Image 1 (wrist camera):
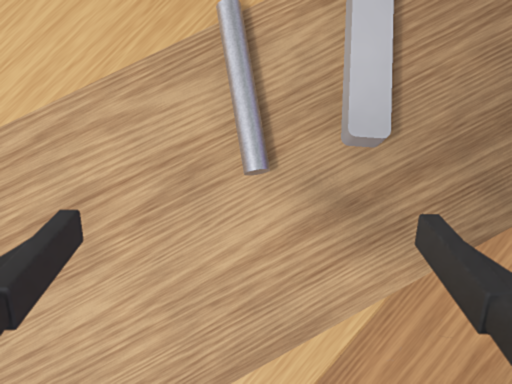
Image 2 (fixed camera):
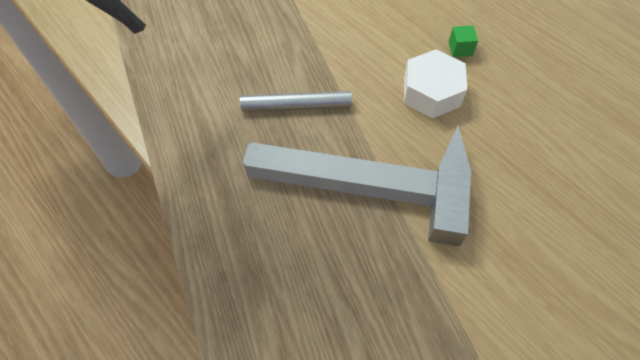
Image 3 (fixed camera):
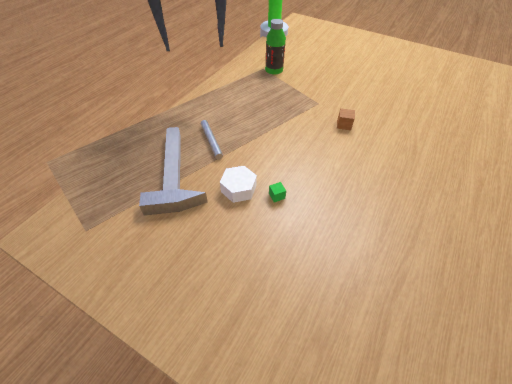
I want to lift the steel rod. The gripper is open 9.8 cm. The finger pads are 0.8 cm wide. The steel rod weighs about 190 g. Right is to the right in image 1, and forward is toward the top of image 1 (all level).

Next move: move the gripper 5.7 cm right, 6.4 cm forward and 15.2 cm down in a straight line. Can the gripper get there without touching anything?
No
